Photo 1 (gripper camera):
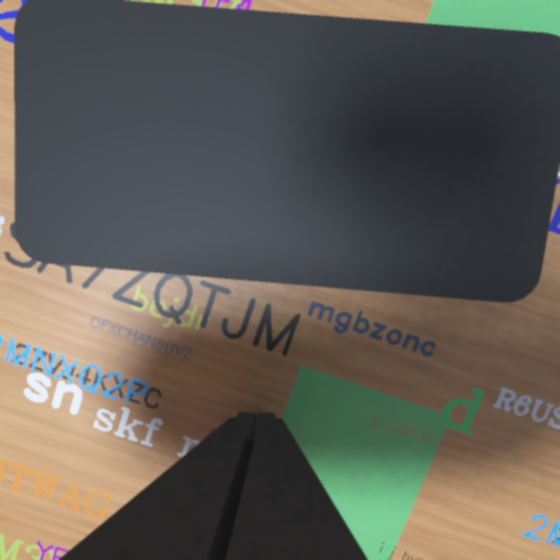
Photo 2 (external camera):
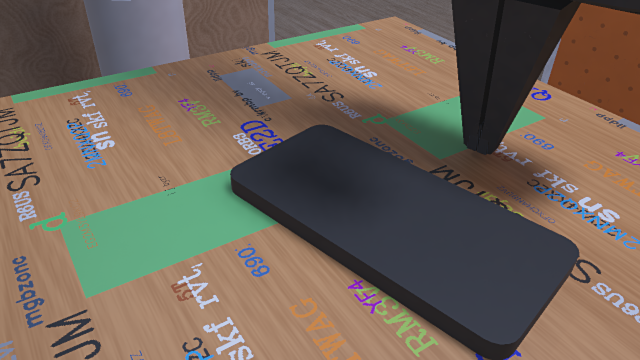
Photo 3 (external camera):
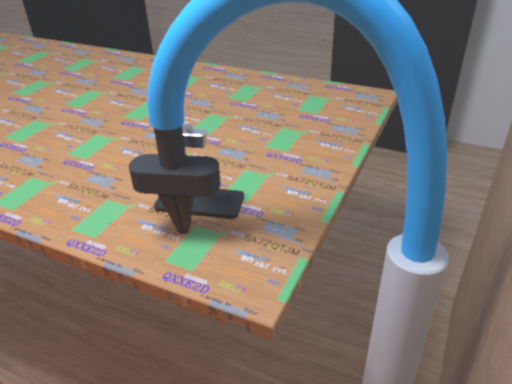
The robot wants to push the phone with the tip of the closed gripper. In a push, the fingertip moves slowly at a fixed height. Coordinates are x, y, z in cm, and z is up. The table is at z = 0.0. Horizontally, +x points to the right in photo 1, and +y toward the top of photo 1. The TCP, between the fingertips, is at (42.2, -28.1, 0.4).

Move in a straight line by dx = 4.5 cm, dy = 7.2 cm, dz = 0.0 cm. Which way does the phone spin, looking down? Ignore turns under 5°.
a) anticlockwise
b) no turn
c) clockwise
a

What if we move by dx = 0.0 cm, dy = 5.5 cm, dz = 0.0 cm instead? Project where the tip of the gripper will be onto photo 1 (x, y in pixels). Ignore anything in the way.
(254, 260)

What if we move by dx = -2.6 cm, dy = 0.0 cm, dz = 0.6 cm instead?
(171, 439)
